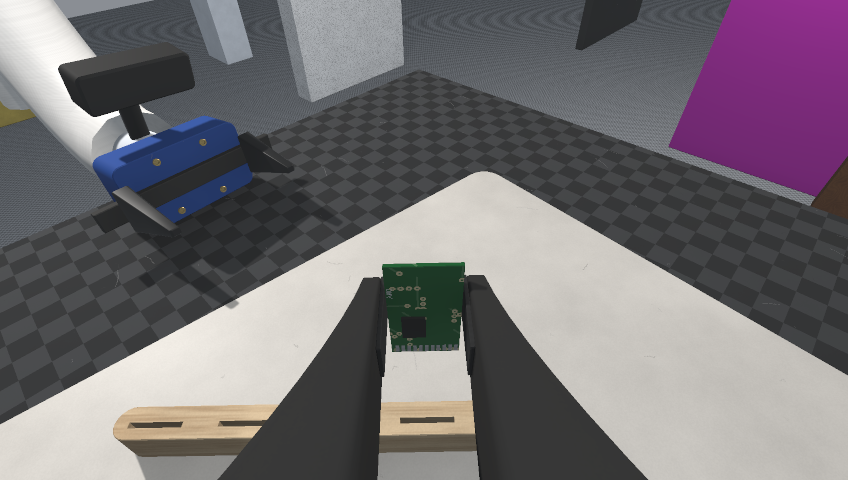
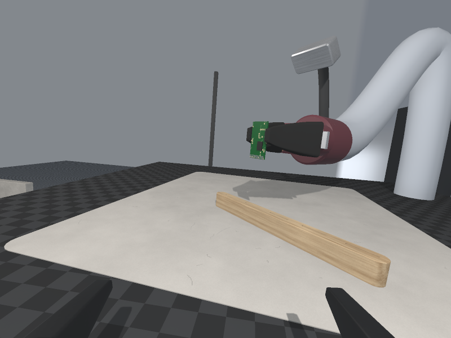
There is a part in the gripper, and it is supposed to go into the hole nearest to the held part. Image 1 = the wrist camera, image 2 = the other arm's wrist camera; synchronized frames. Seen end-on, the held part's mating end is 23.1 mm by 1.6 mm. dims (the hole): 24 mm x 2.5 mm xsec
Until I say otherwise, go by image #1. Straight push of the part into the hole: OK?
Yes. It's lined up and straight, so slide it straight in.
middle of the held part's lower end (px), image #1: (425, 349)
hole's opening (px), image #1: (427, 420)
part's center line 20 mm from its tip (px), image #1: (424, 314)
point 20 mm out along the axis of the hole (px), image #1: (426, 398)
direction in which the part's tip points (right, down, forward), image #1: [0.02, 0.73, 0.68]
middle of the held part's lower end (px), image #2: (257, 158)
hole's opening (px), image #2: (252, 205)
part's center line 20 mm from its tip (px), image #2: (258, 141)
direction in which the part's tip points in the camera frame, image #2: [-0.07, 0.99, 0.15]
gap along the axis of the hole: 56.8 mm
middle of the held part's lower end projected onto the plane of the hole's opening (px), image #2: (252, 205)
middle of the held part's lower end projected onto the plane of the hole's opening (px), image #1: (427, 420)
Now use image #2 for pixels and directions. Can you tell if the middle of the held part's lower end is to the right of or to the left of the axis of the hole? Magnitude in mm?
0.3 mm right
